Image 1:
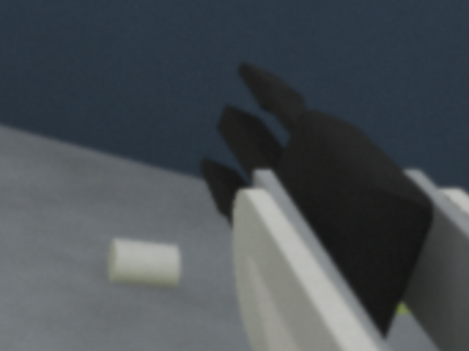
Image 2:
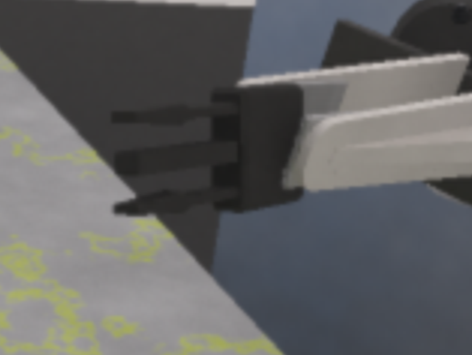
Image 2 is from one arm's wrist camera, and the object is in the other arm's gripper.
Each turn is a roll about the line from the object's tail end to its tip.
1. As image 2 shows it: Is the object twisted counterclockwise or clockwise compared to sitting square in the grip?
counterclockwise
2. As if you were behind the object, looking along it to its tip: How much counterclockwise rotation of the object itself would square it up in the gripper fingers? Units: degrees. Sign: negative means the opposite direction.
+22
